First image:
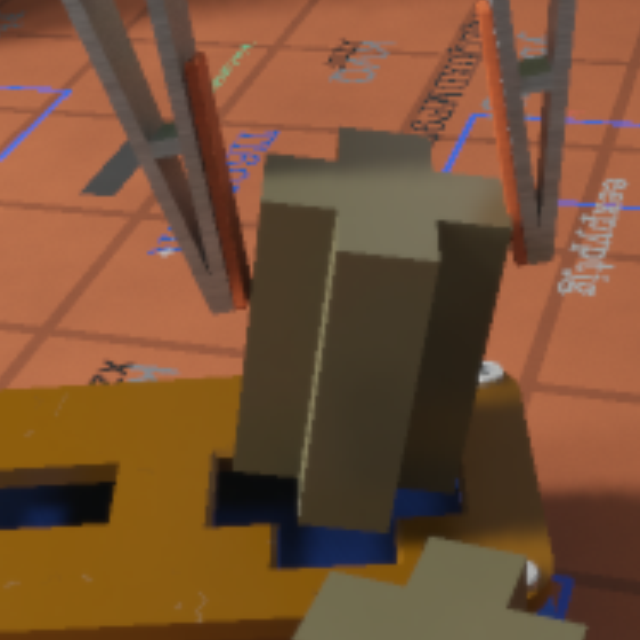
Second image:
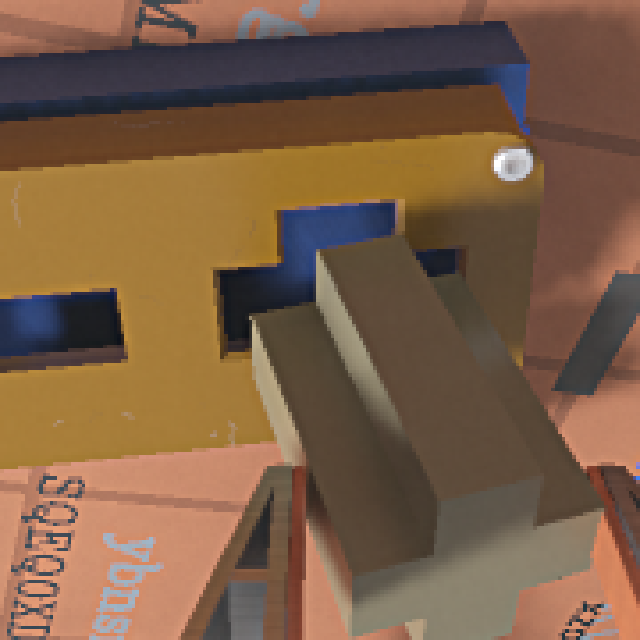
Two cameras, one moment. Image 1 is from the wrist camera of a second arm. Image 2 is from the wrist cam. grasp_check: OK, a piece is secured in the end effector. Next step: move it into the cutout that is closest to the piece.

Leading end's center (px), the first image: (343, 454)
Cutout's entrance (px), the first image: (335, 480)
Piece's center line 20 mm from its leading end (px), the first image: (359, 353)
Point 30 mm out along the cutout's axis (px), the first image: (322, 324)
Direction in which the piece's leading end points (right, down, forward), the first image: [-0.10, 0.80, 0.59]
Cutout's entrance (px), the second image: (341, 305)
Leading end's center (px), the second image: (356, 324)
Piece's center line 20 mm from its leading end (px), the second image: (400, 413)
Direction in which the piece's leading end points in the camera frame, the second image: [-0.30, -0.59, 0.75]
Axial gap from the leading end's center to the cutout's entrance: 5.2 mm
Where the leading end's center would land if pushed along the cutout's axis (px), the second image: (352, 304)
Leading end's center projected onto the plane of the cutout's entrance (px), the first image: (345, 479)

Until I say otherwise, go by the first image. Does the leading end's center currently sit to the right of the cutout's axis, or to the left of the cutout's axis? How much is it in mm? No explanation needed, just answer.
1.7 mm right

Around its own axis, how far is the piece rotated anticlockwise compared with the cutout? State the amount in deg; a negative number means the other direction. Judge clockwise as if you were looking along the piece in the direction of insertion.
-1

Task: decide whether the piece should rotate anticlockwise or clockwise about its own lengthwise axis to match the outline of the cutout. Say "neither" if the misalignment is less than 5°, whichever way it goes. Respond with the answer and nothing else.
neither

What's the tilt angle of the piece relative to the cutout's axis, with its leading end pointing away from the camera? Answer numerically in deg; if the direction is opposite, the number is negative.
3

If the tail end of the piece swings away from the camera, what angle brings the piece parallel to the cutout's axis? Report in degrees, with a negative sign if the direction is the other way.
3

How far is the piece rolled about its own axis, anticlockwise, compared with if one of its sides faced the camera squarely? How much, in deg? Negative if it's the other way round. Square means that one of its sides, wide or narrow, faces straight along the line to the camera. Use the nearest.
5

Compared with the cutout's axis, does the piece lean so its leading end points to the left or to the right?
Left

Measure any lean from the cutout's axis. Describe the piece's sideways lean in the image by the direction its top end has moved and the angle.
Right, 11°
